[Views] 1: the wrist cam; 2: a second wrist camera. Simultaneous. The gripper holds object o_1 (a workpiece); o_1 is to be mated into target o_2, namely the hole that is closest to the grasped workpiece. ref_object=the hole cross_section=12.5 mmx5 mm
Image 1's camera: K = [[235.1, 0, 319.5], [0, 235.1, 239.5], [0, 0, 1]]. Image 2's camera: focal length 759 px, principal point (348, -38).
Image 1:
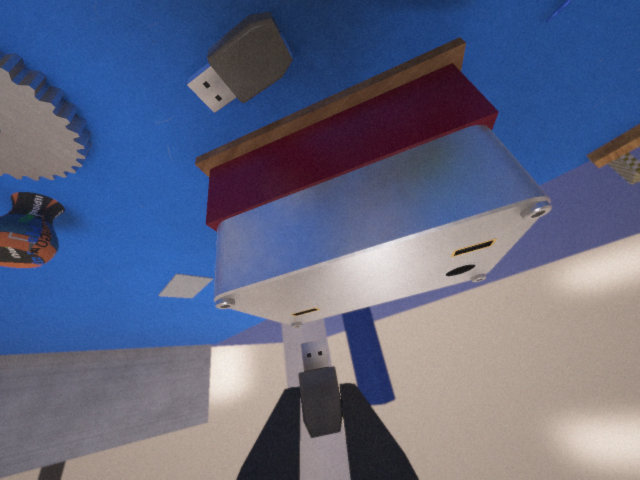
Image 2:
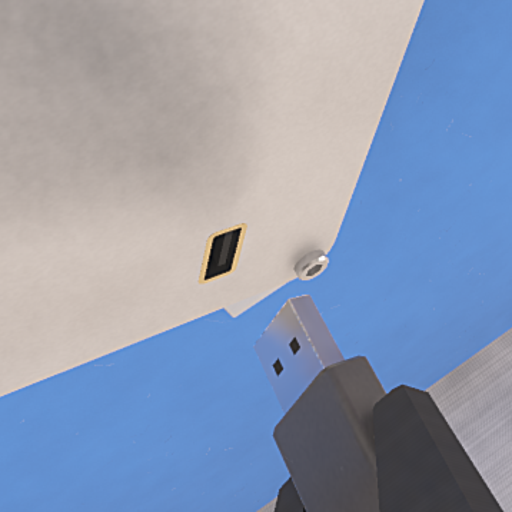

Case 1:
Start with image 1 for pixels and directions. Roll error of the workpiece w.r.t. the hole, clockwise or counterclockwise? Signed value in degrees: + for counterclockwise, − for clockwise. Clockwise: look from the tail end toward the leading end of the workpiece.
-19
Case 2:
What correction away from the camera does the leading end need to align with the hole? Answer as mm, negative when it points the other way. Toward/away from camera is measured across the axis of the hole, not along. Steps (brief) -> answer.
Image 1: leading end at (312, 341), hole at (305, 312)
Image 2: leading end at (280, 319), hole at (222, 254)
Let g be the gap along the axis, d the offset away from image 1's camera, and s the offset to the right in image 1
s ≈ 1.6 mm
In image 1 it looks 14.5 mm out along the axis: 0.97 g + 0.23 d = 14.5
In image 2 it looks 3.8 mm across the axis (right is positive): 0.76 d + 0.65 s = 3.8
Solving: g = 14.1 mm, d = 3.6 mm
Final answer: -3.6
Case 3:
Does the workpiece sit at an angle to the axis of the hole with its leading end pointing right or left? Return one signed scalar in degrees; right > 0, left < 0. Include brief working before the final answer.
Leading end at (312, 341)
30 mm back along its center line: (323, 416)
If it were straight, that would be at (324, 416)
The difference has a component of 0.9 px left
At about 2.34 px/mm, that's 0.9 / 2.34 = 0.4 mm
Its tail end leans asin(0.4 / 30) = 1° that way, so its leading end points right
Final answer: +1
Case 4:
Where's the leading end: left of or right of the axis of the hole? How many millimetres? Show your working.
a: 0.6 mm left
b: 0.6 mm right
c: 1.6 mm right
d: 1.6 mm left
Leading end at (312, 341), hole at (305, 312)
Gap along the axis ≈ 14.1 mm
Pushed straight in, it lands at (308, 313)
Its miss has a component of 3.2 px right
Scale that way ≈ 1.95 px/mm
Offset = 3.2 / 1.95 = 1.6 mm
Final answer: c
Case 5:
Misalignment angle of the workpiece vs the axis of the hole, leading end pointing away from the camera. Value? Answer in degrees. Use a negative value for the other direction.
-1
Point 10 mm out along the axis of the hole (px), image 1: (308, 332)
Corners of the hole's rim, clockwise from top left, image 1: (291, 314), (315, 308), (318, 309), (296, 315)
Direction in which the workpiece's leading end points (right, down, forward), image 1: [-0.16, -0.86, 0.48]
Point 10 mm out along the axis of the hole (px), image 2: (247, 307)
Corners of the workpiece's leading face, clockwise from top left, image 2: (287, 298), (309, 292), (274, 339), (251, 346)
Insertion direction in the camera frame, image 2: [-0.49, -0.59, 0.64]
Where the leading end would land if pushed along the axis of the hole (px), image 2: (244, 245)
